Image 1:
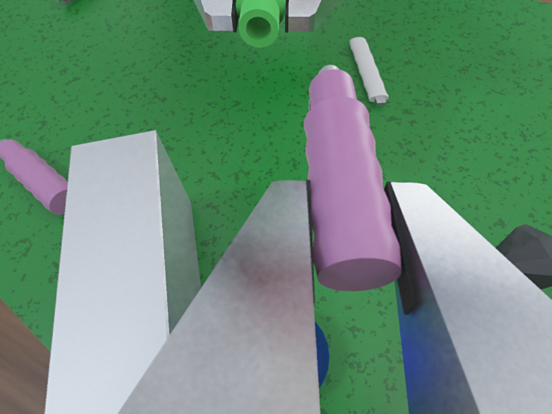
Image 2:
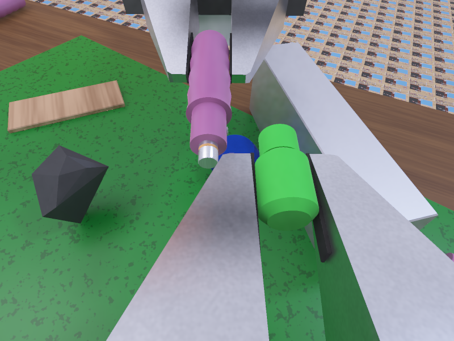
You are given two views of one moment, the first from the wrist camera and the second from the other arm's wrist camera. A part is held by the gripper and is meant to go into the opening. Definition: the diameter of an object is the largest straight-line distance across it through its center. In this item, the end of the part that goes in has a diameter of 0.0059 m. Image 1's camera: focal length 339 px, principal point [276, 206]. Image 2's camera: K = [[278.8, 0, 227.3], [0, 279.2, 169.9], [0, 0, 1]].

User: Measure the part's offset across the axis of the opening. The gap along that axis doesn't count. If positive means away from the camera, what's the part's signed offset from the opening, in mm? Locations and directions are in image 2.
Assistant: +10.7 mm
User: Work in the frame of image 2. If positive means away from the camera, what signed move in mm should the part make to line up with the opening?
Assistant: -10.7 mm
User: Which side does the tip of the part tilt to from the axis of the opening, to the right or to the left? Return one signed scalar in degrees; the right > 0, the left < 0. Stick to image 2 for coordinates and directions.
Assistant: 1
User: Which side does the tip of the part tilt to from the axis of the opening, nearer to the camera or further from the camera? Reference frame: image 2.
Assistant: Further
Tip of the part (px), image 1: [329, 74]
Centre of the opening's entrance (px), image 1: [258, 29]
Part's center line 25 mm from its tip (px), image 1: [338, 138]
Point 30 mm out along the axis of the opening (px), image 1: [249, 117]
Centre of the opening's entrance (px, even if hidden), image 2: [277, 137]
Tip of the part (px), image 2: [208, 163]
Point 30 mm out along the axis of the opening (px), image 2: [267, 71]
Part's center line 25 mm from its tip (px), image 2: [209, 104]
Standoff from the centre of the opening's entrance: 1.0 mm
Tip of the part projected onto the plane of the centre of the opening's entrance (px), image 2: [207, 165]
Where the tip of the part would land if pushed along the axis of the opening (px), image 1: [328, 72]
